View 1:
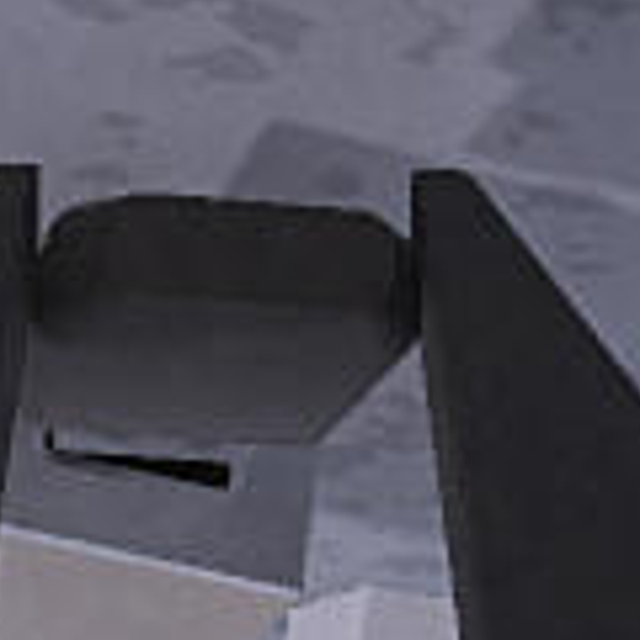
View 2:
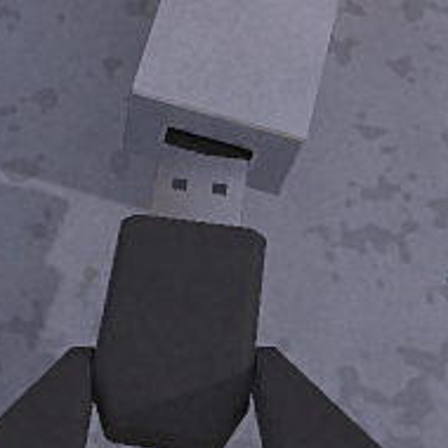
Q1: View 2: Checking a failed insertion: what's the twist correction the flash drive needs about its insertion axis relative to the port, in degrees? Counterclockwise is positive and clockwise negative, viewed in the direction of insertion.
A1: -8°
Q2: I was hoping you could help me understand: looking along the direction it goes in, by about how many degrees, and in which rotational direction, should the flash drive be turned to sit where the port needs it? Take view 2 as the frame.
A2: 8° clockwise
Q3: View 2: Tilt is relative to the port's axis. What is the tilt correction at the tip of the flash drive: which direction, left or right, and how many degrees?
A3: Right, 6°
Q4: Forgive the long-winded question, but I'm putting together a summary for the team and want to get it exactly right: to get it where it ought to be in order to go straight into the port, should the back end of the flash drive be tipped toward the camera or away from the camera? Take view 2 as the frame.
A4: Away
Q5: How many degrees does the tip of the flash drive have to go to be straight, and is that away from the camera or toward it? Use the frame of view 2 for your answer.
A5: 8°, toward the camera
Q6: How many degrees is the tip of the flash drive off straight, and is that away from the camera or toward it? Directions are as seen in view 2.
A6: 8°, away from the camera
